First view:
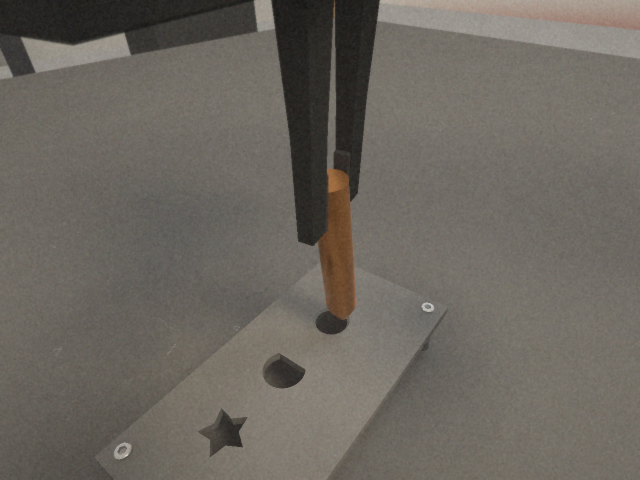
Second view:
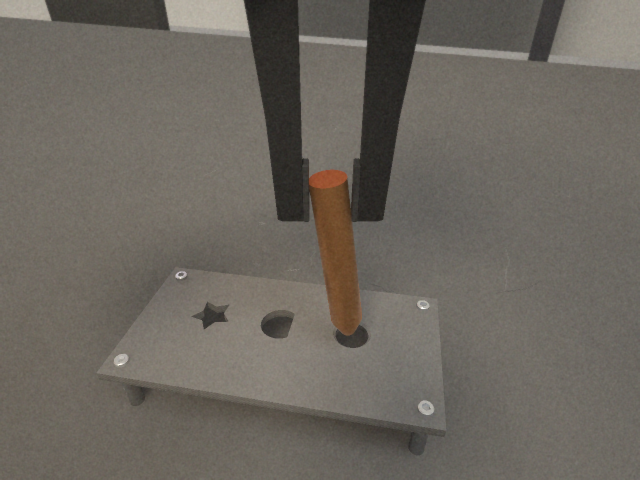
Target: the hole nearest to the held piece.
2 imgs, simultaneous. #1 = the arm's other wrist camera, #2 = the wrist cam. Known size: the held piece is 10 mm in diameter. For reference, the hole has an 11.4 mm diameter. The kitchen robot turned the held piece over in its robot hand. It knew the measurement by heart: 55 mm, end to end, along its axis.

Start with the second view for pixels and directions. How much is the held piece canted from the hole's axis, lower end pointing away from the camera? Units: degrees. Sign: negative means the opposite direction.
1
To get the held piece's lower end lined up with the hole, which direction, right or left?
Right
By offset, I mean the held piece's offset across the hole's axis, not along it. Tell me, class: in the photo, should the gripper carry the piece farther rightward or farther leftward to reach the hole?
It should carry it farther rightward.
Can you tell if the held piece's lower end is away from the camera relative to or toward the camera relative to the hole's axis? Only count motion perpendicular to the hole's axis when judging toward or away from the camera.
Toward
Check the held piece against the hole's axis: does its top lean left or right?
Left
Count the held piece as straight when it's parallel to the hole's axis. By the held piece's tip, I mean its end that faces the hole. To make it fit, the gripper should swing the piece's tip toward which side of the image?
Left
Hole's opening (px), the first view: (331, 320)
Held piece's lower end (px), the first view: (342, 314)
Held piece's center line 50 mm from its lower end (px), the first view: (330, 196)
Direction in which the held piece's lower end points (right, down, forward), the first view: [0.10, 0.73, 0.68]
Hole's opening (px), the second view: (351, 333)
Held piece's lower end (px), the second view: (348, 330)
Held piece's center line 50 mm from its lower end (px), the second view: (329, 196)
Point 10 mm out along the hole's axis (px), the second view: (353, 312)
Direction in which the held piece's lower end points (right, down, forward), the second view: [0.13, 0.81, 0.57]
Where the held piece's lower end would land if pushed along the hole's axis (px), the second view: (347, 345)
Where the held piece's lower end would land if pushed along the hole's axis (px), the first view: (342, 328)
